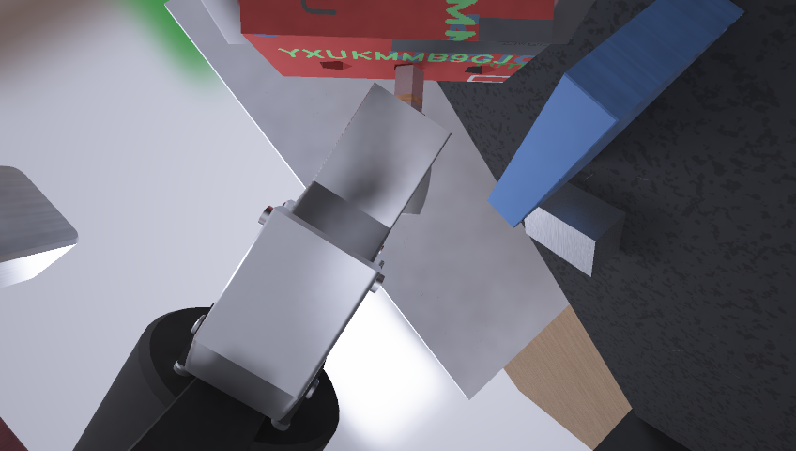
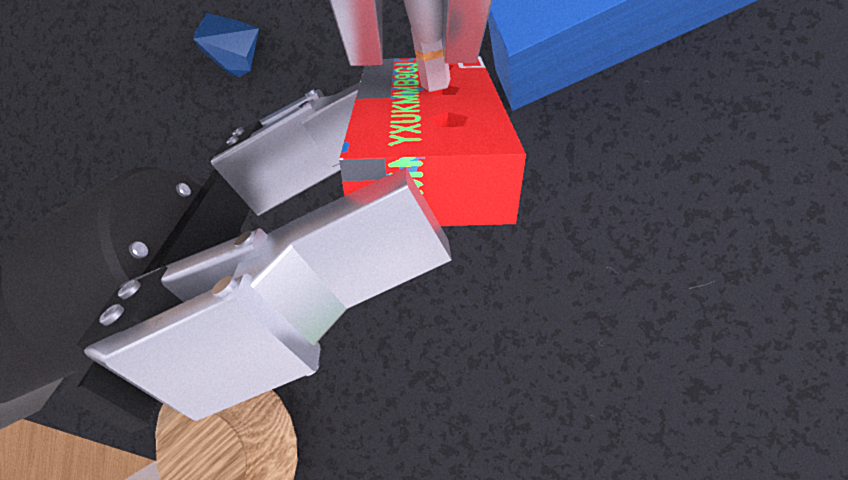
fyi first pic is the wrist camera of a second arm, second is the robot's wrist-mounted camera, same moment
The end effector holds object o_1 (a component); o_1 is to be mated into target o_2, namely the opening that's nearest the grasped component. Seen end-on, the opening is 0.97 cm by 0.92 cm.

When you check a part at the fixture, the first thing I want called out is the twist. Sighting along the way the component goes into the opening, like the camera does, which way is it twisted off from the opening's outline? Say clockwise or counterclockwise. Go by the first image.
counterclockwise
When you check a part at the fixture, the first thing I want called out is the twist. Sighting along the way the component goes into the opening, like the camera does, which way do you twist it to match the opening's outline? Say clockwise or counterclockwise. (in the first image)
clockwise
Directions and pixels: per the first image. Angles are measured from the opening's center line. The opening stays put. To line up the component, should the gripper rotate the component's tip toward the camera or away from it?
Rotate the tip 9.2° toward the camera.
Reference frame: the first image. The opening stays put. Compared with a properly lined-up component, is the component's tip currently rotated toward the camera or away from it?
The tip is rotated 9.2° away from the camera.
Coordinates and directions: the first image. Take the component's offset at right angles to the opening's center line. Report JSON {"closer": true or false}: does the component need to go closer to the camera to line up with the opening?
{"closer": false}
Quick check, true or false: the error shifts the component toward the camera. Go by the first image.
True
